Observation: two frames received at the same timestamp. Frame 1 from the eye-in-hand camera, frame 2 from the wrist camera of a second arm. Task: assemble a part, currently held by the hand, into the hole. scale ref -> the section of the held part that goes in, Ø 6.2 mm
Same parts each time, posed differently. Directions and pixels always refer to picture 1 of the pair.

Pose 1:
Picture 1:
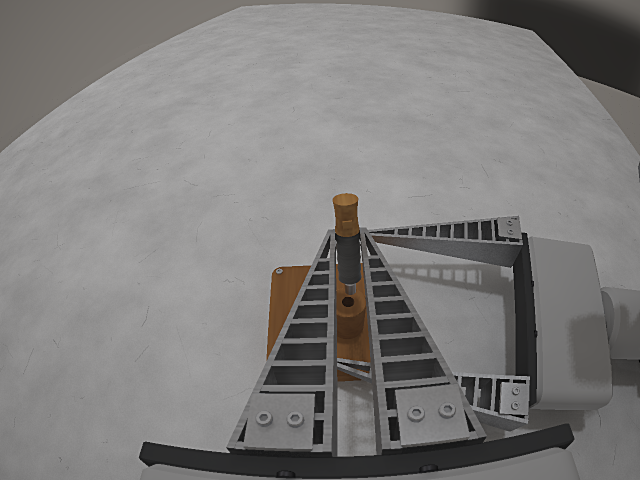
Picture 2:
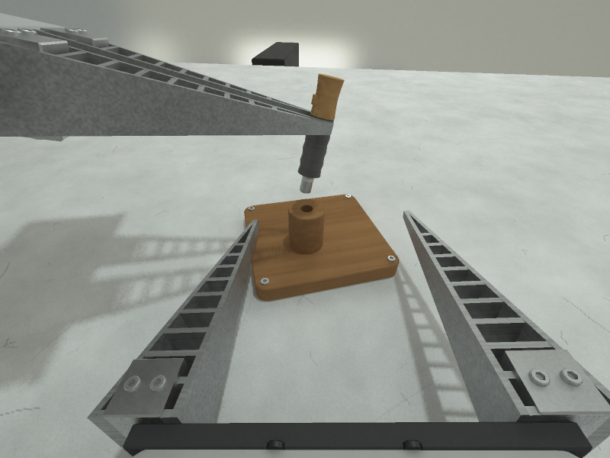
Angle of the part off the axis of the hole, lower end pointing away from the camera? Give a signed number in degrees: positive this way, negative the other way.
-12

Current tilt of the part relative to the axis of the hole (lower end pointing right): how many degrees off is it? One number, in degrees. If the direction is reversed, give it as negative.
4
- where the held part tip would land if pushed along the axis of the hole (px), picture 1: (350, 303)
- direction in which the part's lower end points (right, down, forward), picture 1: [0.09, 0.82, 0.56]
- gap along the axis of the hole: 12.3 mm

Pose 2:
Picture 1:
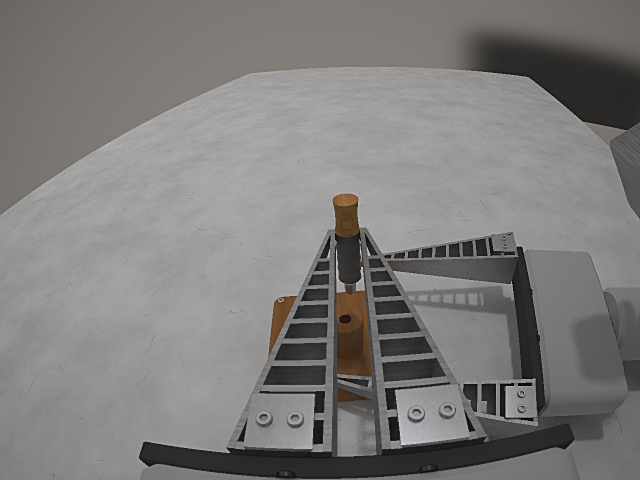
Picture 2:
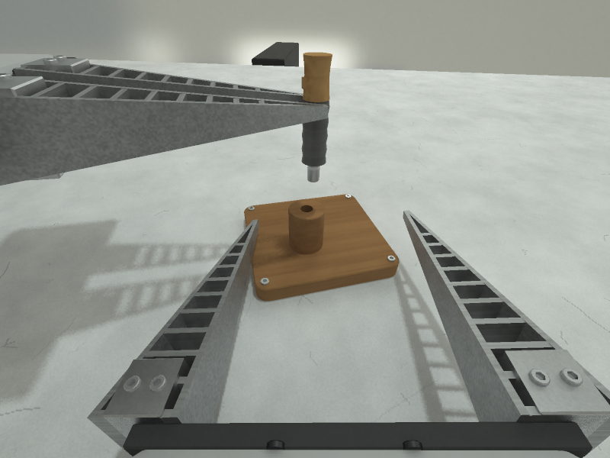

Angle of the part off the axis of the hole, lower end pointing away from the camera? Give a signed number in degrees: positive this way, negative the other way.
0

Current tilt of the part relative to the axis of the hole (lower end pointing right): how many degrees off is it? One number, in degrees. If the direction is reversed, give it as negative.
0
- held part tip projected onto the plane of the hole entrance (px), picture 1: (351, 315)
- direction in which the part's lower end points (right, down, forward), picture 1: [0.09, 0.81, 0.57]
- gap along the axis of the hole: 20.4 mm

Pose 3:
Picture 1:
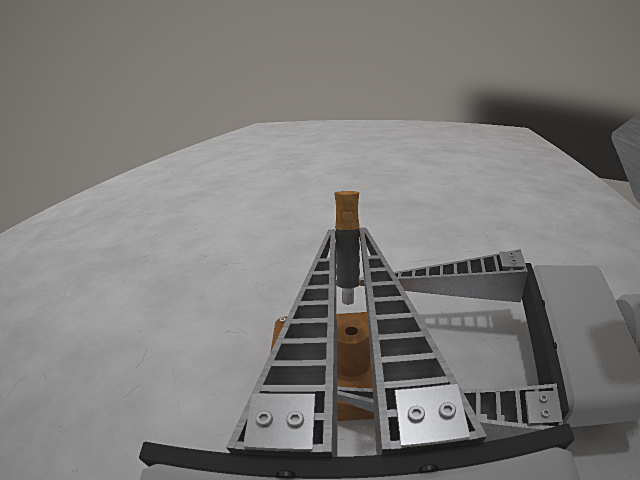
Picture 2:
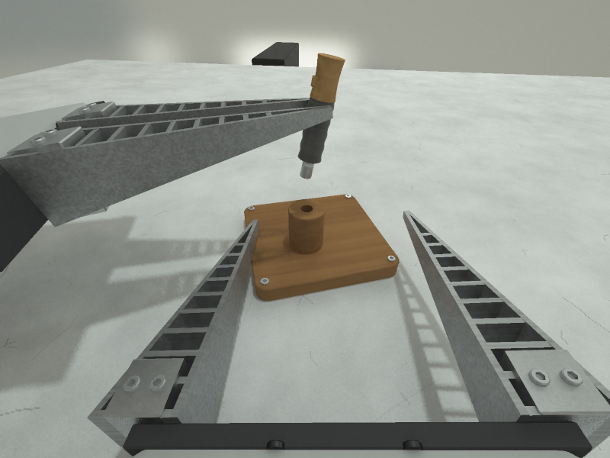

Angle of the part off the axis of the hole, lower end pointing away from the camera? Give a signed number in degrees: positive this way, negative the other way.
-10

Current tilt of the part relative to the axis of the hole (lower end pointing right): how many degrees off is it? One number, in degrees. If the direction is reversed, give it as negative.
-1
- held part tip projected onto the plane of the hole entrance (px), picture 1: (348, 331)
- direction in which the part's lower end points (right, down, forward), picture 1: [0.03, 0.96, 0.27]
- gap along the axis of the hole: 19.9 mm

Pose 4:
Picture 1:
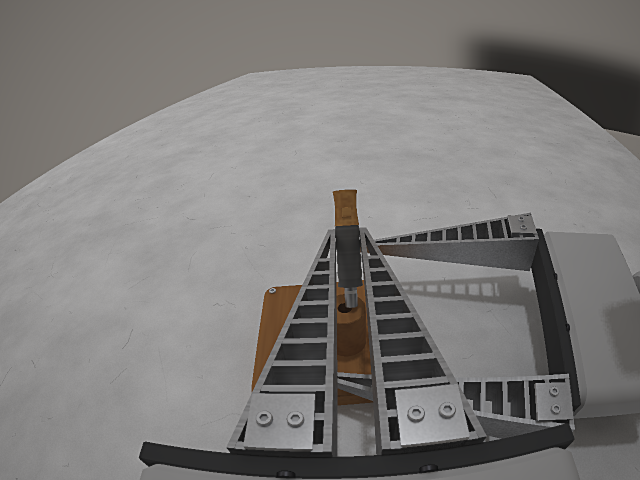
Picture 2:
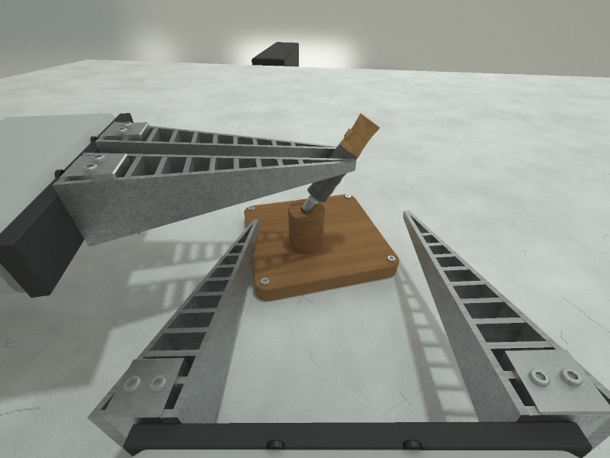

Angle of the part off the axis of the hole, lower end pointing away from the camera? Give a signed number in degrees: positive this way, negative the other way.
-32
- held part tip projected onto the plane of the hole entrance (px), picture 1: (351, 308)
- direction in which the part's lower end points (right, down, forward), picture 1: [0.06, 1.00, 0.03]
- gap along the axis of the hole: 1.7 mm

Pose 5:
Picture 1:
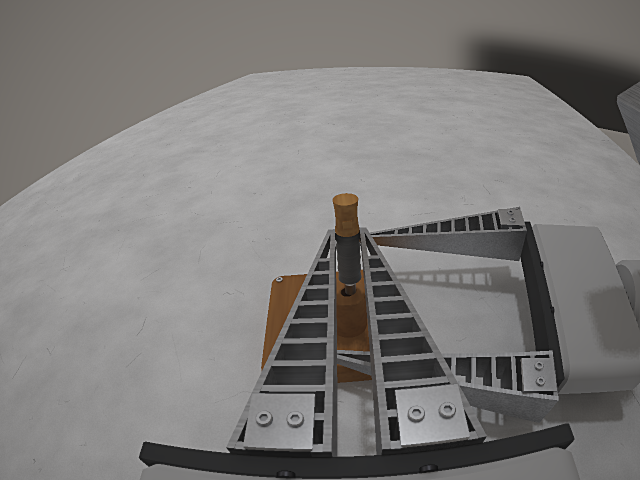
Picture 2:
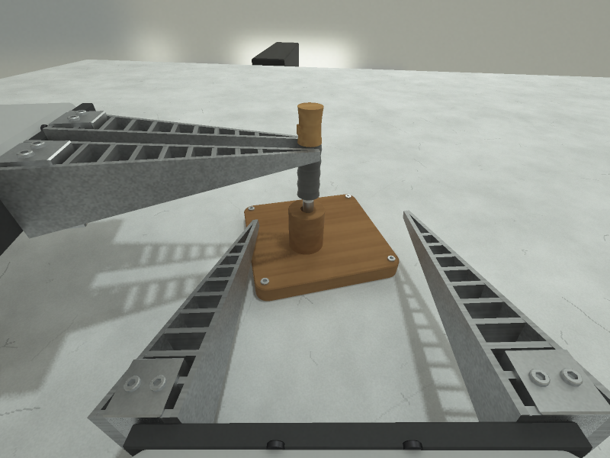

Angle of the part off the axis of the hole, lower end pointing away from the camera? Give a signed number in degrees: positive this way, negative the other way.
0

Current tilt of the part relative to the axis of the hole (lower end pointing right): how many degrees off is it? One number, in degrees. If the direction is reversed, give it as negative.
0
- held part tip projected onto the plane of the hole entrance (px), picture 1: (350, 291)
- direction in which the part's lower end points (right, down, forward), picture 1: [0.09, 0.82, 0.56]
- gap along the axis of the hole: 0.2 mm
